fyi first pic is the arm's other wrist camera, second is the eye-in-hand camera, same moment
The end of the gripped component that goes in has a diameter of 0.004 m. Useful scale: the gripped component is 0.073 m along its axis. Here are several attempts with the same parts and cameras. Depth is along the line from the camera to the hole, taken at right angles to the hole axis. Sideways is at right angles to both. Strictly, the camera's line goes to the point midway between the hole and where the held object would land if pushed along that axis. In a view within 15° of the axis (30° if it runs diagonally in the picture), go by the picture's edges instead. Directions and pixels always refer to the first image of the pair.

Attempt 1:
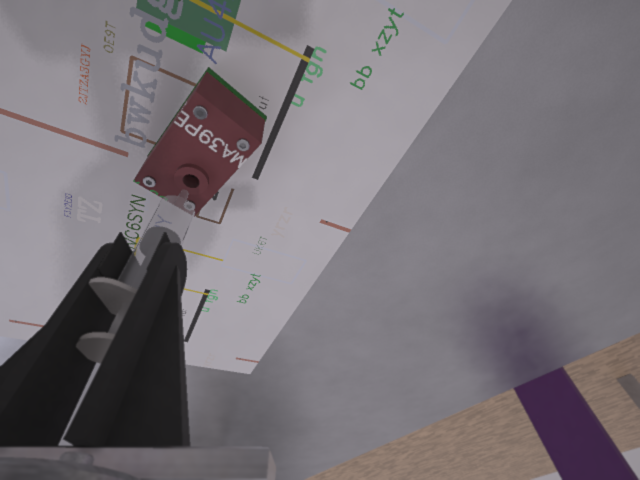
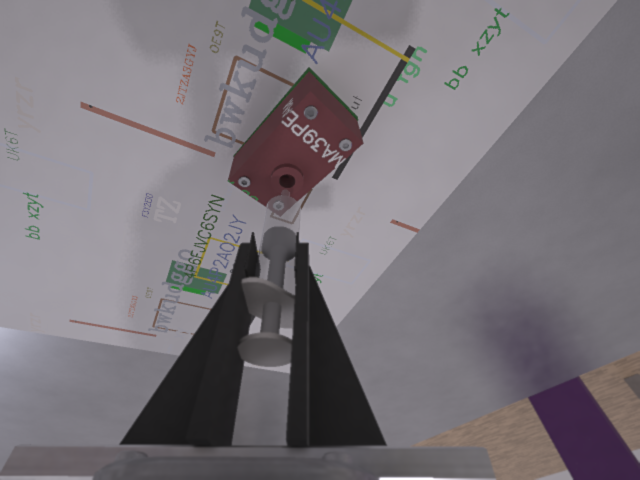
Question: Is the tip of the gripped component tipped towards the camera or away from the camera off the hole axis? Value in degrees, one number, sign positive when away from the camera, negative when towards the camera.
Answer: -1
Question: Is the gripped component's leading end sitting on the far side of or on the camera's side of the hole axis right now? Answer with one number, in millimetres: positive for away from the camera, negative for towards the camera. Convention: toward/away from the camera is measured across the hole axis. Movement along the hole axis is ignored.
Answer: -0.2

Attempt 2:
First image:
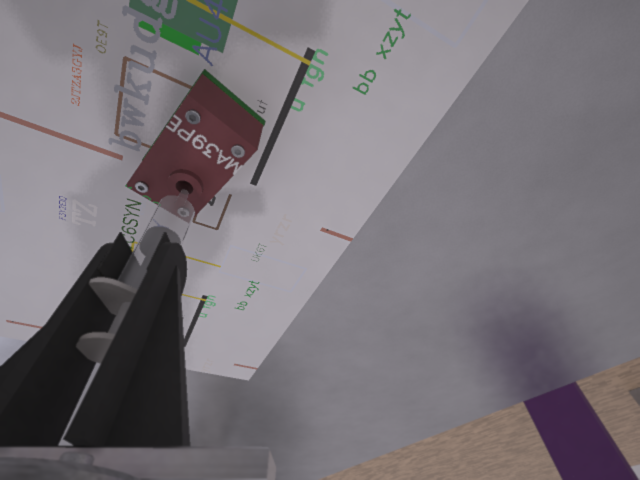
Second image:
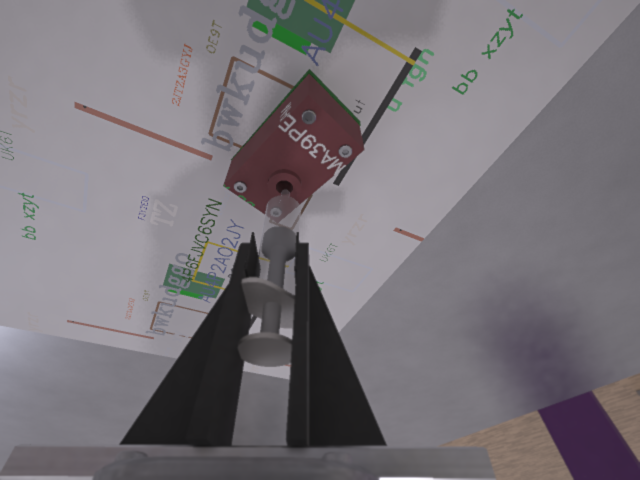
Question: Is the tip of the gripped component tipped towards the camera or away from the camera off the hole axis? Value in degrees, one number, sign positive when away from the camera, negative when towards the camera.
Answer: 0
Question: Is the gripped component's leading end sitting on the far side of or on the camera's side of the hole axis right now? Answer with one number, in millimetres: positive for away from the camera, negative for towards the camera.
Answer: 0.5

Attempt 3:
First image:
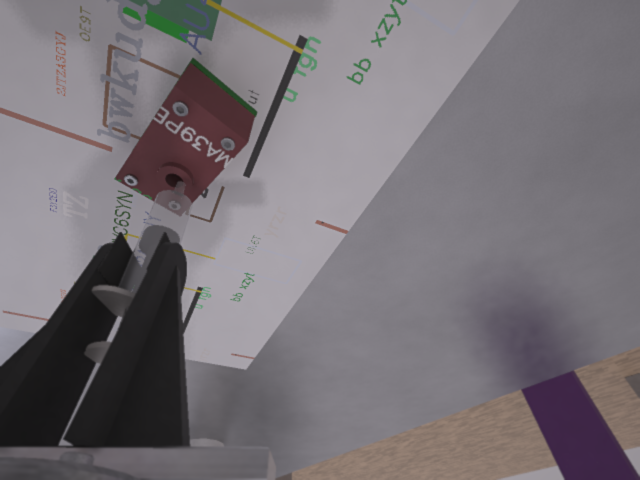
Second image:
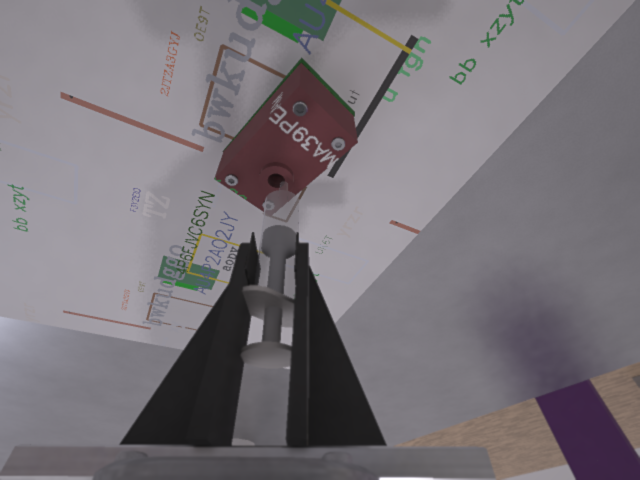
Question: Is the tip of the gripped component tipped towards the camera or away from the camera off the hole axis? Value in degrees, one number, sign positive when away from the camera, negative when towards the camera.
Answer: -3
